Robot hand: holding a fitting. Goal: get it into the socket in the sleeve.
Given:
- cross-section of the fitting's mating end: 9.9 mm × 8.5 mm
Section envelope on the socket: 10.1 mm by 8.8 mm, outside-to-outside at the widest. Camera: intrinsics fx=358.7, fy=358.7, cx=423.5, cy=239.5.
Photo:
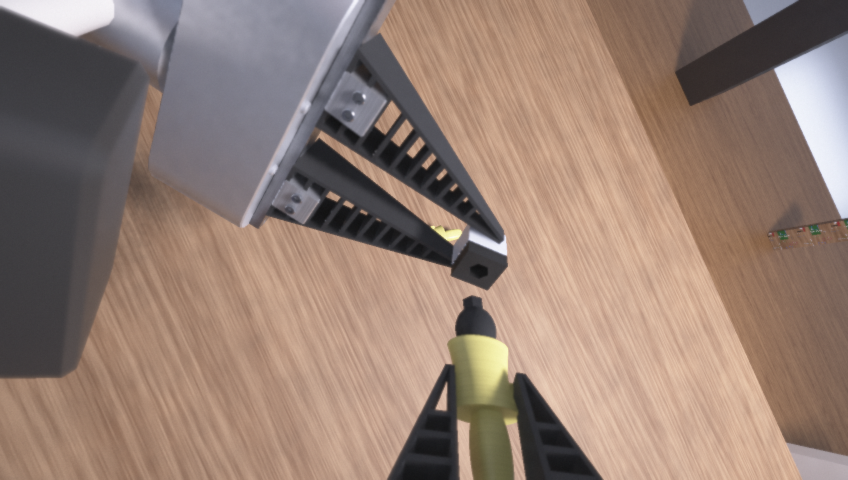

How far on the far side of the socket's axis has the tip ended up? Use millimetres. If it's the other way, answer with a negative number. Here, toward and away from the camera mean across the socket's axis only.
6.0
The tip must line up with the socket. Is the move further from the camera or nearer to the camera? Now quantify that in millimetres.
nearer, 6.0 mm
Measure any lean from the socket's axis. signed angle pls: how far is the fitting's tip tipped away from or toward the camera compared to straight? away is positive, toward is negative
-3°
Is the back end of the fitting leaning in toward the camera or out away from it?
away
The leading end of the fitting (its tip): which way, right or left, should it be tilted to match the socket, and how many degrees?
Right, 7°
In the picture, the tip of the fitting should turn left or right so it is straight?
right
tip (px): (472, 301)
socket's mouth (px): (478, 271)
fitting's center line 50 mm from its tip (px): (485, 414)
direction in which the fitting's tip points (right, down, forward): [0.00, -0.67, 0.74]
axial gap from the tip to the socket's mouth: 13.6 mm
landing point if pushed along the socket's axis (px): (472, 280)
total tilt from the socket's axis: 8°
